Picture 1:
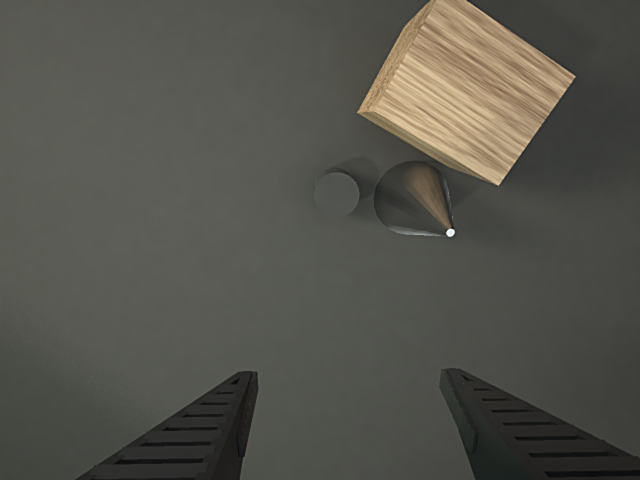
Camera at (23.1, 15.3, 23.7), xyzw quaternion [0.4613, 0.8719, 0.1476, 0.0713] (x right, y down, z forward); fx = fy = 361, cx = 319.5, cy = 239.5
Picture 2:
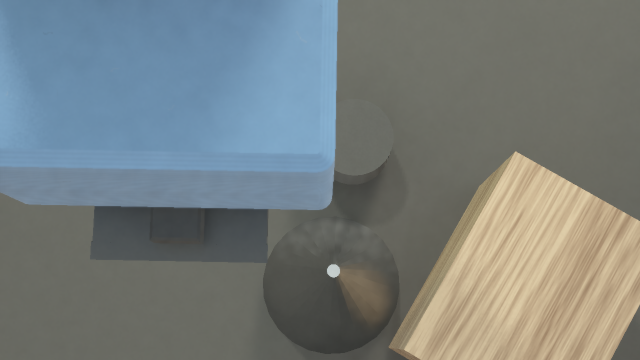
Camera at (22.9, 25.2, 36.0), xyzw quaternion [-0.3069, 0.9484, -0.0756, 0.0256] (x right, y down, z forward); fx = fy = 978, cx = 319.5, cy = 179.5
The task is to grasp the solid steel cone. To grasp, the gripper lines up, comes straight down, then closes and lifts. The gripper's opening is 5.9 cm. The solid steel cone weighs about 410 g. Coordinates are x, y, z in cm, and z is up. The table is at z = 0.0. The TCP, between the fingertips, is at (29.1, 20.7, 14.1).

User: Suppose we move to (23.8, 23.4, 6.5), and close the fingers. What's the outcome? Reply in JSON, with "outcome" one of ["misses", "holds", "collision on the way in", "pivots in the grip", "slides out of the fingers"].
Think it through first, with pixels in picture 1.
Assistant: Open fingertips: (383, 227) and (501, 226)
Their height above the table: 6.5 cm
Way in: clear.
The fingers overlap it by 1.0 cm from their tips.
Width at the pads: 0.9 cm
Once gripped, the pads press on it about 15° from head-on.
Weight: about 410 g
Center of mass: (419, 205), 0.0 cm horizontally from the middle of where it's gripped
The pads can hold that.
Answer: {"outcome": "holds"}

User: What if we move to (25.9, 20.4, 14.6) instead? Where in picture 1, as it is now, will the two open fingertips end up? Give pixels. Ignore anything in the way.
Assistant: (305, 310) and (511, 308)

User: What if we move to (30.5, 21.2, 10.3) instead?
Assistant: (264, 346) and (400, 345)

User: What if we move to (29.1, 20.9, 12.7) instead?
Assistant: (268, 355) and (431, 353)

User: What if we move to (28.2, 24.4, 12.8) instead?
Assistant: (360, 384) and (519, 382)

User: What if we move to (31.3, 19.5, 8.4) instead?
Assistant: (231, 317) and (354, 316)

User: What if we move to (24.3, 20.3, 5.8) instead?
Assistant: (325, 198) and (442, 197)

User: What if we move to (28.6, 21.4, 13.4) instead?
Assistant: (287, 364) and (459, 362)

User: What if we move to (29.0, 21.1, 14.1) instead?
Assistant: (268, 382) and (449, 380)
